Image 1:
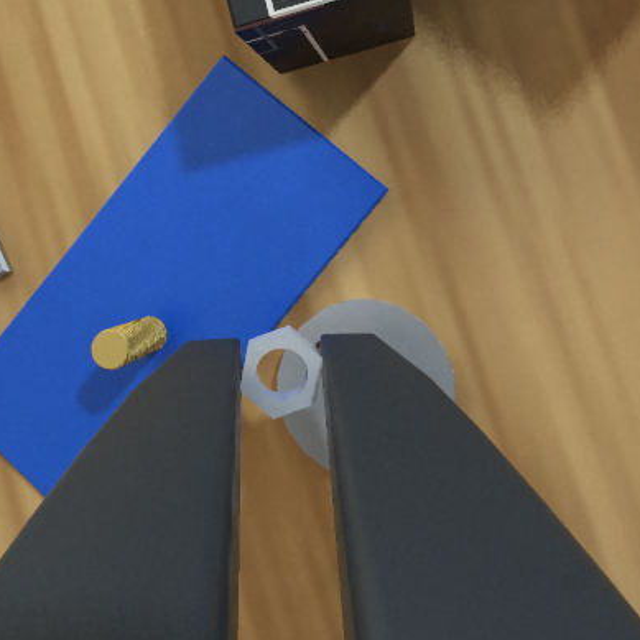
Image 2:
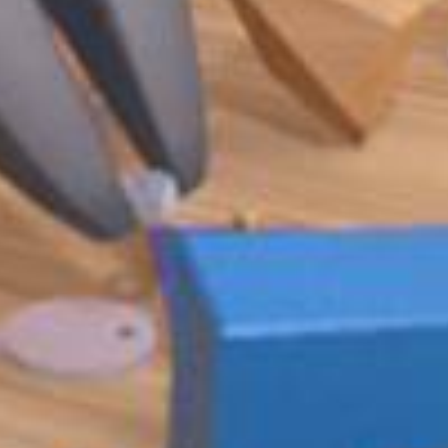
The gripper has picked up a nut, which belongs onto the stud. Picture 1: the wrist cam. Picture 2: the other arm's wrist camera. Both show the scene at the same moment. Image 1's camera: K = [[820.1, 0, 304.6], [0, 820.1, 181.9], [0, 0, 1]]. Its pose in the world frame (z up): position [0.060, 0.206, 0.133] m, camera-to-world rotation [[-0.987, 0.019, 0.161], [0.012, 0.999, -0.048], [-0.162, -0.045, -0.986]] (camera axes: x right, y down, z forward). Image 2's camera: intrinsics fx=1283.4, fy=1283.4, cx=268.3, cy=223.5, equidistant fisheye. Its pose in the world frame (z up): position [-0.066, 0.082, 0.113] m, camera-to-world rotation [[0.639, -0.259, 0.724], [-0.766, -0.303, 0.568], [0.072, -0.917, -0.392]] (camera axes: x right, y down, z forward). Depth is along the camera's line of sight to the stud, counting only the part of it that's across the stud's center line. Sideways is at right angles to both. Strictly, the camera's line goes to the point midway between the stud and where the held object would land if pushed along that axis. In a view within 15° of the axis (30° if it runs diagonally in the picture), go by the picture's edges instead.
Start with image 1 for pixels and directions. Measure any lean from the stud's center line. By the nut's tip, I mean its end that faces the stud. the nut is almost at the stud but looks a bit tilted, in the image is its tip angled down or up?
its tip is angled up.
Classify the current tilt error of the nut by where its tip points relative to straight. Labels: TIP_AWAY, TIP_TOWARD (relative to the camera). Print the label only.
TIP_AWAY
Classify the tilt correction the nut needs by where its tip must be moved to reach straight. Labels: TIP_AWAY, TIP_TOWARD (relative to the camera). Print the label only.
TIP_TOWARD
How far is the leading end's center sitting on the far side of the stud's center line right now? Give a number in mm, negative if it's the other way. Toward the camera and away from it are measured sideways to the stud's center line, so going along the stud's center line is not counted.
-23.2
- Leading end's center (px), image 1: [281, 366]
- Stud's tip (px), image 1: [109, 349]
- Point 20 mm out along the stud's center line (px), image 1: [43, 375]
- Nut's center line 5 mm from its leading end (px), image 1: [281, 374]
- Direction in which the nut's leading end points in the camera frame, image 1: [-0.04, 0.03, 1.00]
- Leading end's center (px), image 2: [146, 210]
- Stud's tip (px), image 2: [247, 212]
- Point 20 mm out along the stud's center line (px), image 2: [254, 112]
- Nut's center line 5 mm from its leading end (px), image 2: [143, 184]
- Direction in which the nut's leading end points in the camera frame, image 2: [0.07, 0.85, 0.52]
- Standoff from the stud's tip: 7.6 mm
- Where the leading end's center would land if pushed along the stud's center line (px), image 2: [144, 249]
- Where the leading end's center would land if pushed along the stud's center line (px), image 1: [291, 357]
